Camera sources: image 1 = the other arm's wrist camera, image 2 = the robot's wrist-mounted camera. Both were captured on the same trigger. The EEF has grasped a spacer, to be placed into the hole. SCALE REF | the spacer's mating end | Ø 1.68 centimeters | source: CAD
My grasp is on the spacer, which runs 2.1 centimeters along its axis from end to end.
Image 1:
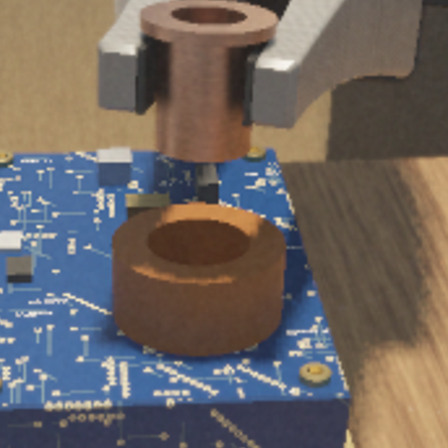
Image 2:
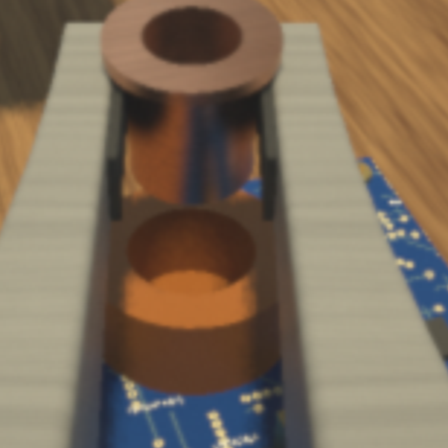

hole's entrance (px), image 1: (198, 241)
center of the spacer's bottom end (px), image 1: (202, 146)
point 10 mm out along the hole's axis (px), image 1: (199, 188)
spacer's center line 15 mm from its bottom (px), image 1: (206, 54)
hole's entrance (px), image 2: (191, 249)
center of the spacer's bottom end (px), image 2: (191, 161)
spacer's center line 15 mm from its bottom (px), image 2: (191, 73)
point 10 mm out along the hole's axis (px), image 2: (192, 196)
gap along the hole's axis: 17.0 mm
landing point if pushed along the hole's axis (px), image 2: (190, 254)
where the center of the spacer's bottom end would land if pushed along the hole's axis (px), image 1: (200, 238)
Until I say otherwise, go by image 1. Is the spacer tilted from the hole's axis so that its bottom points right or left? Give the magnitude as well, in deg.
2° left
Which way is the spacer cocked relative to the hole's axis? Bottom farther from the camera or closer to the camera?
closer
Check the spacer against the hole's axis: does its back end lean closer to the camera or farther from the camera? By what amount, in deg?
5° farther
